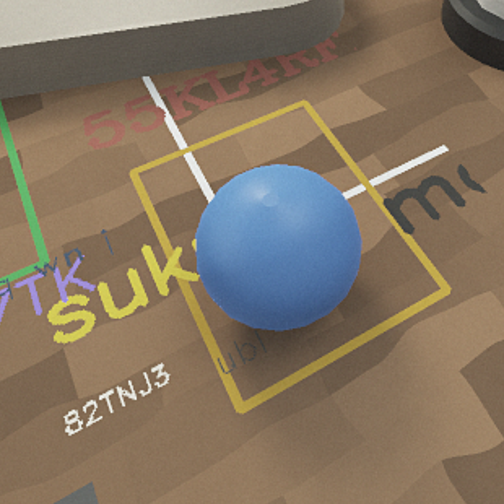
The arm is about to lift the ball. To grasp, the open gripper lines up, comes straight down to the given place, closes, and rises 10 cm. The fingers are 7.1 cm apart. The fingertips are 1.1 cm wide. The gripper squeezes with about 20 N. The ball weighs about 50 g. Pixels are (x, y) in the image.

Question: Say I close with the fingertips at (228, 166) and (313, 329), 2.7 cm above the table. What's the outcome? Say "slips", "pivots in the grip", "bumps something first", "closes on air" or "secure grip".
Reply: secure grip
